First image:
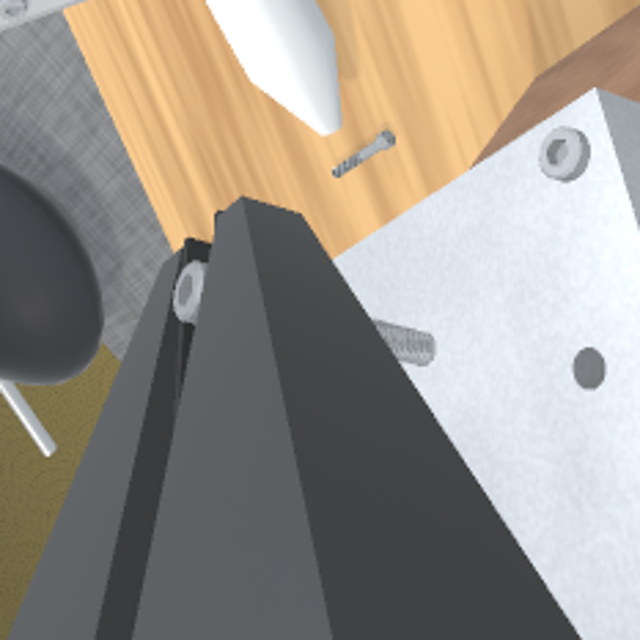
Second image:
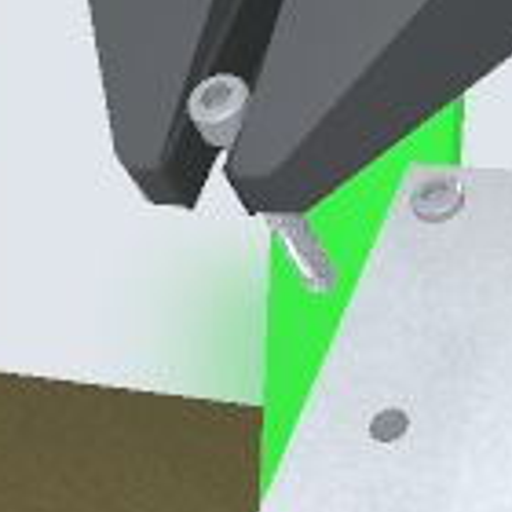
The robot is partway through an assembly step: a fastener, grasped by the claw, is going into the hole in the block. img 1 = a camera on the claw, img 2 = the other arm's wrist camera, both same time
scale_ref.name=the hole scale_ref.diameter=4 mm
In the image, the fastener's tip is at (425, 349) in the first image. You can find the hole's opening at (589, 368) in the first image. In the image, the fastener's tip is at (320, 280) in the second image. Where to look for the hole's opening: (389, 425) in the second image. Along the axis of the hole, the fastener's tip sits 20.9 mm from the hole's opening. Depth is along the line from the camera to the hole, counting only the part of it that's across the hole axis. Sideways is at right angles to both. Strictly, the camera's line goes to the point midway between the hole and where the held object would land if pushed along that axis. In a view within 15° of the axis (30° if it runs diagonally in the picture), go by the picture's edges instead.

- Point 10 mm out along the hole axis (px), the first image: (512, 355)
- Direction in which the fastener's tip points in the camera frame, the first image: [0.87, 0.31, 0.39]
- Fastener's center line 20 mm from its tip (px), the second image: (232, 125)
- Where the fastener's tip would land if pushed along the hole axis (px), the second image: (388, 415)
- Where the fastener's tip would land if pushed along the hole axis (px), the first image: (595, 379)
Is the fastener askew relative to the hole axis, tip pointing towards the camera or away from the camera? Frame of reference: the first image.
Towards
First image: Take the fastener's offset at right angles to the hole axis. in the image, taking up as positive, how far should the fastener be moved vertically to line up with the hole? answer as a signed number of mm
+0.8 mm
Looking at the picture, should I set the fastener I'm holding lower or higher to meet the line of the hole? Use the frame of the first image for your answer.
higher
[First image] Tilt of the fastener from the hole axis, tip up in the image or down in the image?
Down
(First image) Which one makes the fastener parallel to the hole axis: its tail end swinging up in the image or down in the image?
Down
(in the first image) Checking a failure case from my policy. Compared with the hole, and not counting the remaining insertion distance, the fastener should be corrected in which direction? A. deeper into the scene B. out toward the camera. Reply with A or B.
A
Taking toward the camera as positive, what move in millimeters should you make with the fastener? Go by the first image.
-0.9 mm
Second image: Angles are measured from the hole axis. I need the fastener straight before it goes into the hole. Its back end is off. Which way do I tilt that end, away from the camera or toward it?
Away from the camera.
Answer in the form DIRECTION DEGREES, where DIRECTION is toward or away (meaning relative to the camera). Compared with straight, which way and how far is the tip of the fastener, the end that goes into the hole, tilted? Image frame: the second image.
away 4
